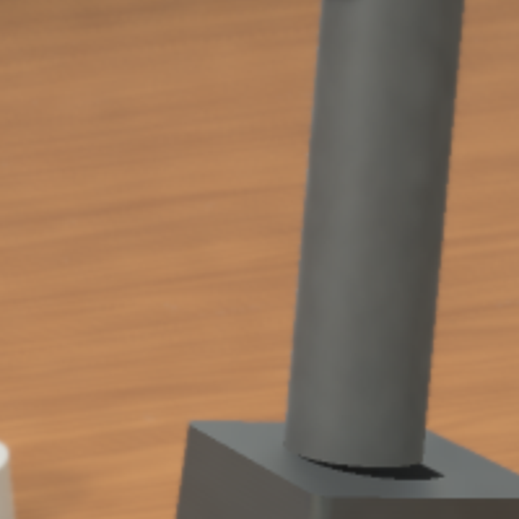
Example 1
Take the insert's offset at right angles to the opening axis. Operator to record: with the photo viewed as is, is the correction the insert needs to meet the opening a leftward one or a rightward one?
Rightward
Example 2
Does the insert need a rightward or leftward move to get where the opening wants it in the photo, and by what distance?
Rightward, 2 mm
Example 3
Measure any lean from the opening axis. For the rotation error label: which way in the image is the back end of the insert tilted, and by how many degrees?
Left, 3°
